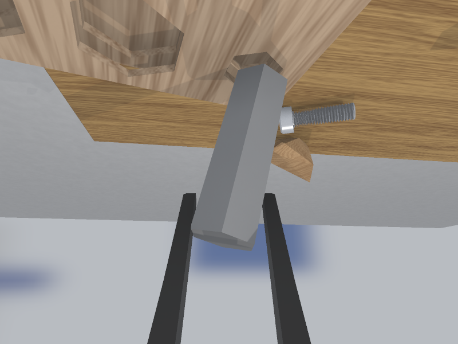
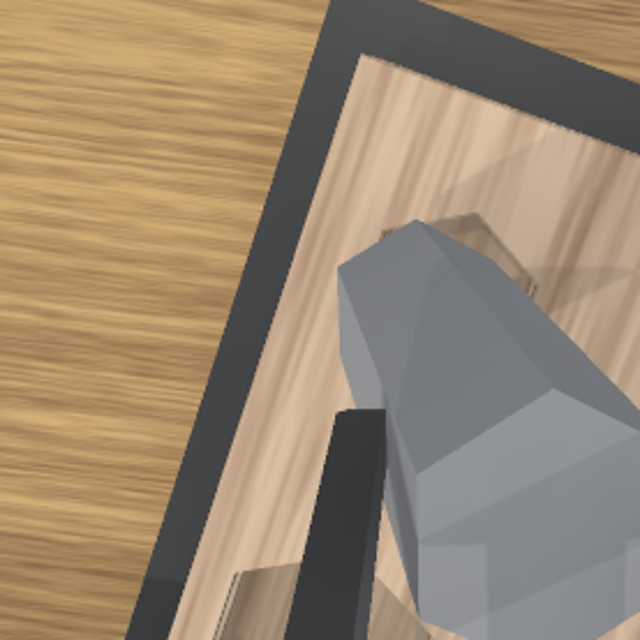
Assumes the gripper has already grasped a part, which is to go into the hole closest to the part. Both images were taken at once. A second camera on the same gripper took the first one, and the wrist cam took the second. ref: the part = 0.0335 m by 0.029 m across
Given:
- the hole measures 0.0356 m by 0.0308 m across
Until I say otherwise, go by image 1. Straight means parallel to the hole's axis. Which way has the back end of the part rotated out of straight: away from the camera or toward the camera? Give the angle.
Toward the camera, 6°

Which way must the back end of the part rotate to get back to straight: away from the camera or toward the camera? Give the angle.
Away from the camera, 6°

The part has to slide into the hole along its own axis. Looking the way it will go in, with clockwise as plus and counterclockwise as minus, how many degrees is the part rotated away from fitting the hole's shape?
-20°

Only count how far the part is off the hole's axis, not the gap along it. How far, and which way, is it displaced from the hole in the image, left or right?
5 mm right

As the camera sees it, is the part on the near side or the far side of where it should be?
the far side

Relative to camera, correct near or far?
Near

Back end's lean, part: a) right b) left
b

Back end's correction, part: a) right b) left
a
